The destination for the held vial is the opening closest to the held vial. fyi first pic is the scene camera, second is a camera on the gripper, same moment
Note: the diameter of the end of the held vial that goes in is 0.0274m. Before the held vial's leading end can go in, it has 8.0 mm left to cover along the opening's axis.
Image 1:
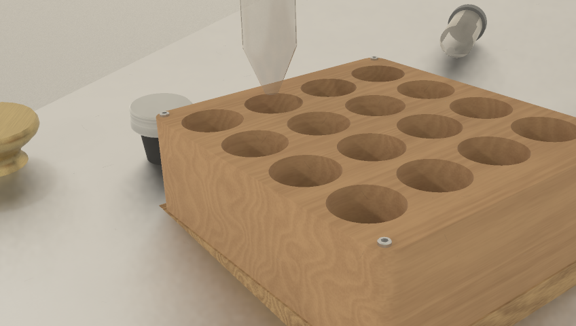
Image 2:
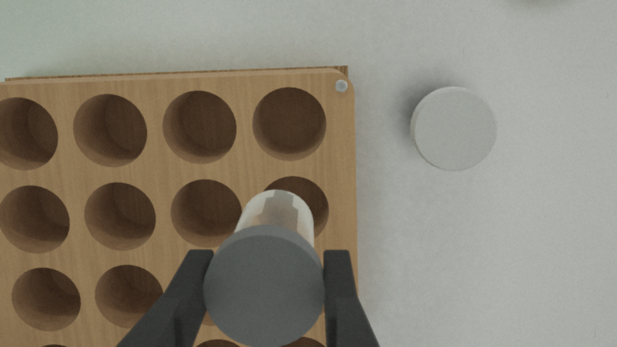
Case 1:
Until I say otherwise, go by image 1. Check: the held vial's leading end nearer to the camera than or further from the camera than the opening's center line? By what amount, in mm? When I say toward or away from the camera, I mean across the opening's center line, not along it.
7 mm nearer
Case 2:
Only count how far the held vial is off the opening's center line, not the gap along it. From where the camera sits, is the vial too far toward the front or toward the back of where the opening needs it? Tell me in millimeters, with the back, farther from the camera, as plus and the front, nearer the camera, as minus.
-7 mm
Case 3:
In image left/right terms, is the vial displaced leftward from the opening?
Yes
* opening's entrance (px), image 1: (273, 103)
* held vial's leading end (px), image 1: (271, 92)
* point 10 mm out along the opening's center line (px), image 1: (272, 84)
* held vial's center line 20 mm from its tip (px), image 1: (270, 54)
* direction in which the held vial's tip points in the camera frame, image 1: [0.03, 0.90, 0.42]
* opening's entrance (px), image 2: (293, 211)
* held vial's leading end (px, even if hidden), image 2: (280, 206)
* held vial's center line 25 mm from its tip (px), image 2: (276, 225)
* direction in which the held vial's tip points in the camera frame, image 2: [0.00, -0.22, 0.98]
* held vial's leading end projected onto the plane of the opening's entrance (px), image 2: (281, 201)
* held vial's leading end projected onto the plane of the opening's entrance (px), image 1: (272, 107)
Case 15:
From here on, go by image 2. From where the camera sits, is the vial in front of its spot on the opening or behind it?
in front
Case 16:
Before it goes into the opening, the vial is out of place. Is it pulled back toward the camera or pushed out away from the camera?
Pulled back
